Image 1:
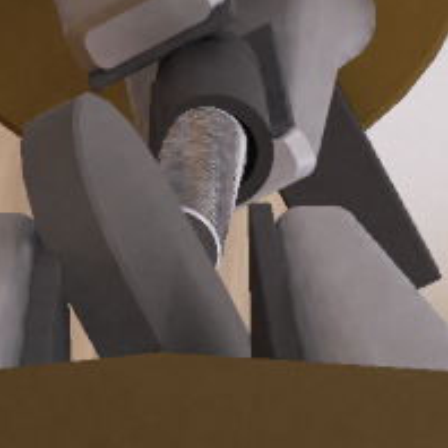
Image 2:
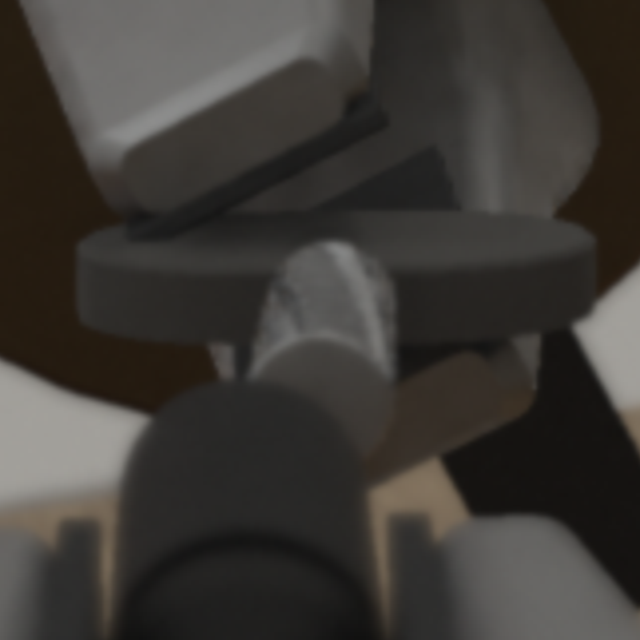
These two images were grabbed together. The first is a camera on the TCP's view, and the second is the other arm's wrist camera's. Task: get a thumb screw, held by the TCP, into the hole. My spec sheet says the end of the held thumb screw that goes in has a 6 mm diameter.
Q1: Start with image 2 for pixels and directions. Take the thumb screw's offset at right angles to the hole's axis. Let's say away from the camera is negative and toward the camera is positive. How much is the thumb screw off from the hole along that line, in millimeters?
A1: +0.8 mm

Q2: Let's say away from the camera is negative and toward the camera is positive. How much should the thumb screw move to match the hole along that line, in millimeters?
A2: -0.8 mm

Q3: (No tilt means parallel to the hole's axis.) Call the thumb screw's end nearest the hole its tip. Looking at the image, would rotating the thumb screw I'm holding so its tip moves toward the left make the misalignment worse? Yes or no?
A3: Yes

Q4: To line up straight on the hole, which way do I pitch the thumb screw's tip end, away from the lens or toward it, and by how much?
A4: Away from the lens, 5°

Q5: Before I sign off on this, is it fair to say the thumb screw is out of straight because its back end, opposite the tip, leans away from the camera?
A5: Yes

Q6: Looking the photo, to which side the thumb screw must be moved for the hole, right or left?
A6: Left
